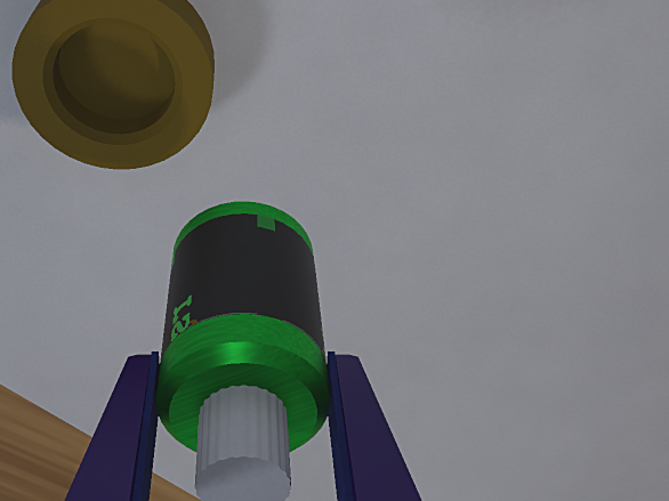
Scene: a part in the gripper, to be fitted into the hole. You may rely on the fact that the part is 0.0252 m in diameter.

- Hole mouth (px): [113, 84]
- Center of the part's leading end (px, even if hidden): [243, 252]
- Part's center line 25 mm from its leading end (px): [243, 350]
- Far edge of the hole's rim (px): [108, 137]
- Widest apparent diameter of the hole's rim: 125 px
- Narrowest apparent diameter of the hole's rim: 109 px
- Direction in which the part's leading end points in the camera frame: [0.00, -0.57, 0.82]
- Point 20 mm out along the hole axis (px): [99, 130]

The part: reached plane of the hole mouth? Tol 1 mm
No
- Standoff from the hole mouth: 41.4 mm
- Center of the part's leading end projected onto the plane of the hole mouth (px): [243, 138]

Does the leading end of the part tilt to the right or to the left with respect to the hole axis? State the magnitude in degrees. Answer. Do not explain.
0°

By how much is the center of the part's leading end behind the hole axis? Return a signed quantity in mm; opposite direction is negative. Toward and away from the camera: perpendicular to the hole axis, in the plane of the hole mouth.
8.6

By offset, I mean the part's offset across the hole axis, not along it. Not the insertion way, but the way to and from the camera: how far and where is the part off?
8.6 mm too far from the camera

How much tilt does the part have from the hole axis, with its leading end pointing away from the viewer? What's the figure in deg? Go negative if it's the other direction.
0

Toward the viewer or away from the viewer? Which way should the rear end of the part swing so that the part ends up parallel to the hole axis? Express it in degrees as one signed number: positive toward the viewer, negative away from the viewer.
0
